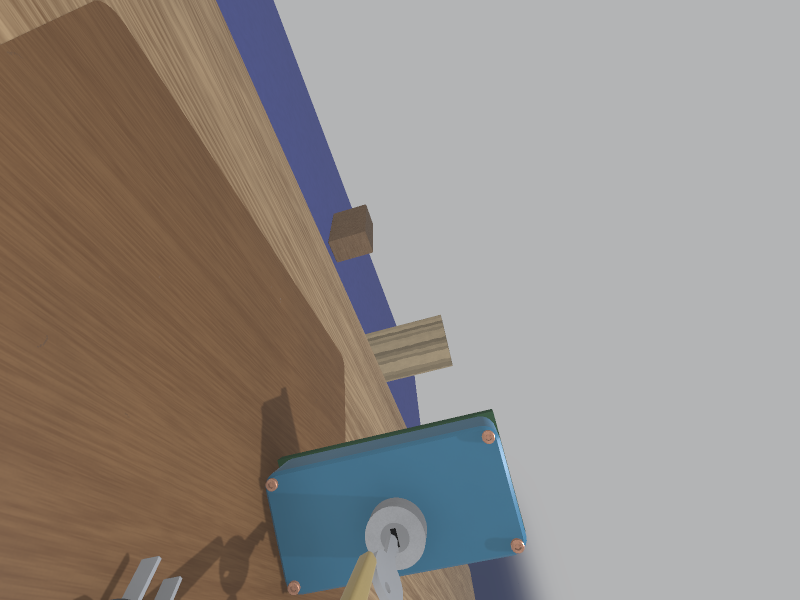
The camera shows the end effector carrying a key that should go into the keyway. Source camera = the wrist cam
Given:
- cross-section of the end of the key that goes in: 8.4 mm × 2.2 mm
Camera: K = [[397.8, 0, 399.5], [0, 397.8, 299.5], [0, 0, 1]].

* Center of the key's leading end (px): (394, 539)
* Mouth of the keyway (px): (394, 537)
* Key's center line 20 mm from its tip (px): (389, 565)
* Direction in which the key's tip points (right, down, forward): [0.10, 0.03, 0.99]
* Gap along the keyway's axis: 1.4 mm
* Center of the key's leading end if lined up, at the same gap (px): (394, 539)
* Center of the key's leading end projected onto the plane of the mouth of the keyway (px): (394, 537)
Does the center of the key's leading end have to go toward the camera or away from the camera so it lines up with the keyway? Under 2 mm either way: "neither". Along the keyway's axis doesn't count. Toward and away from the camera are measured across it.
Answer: neither
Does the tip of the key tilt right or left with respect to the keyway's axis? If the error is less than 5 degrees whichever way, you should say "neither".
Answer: neither
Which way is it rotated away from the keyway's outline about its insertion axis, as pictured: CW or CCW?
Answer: CCW
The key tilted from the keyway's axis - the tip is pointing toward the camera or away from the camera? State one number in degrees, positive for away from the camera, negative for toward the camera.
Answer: -1.2
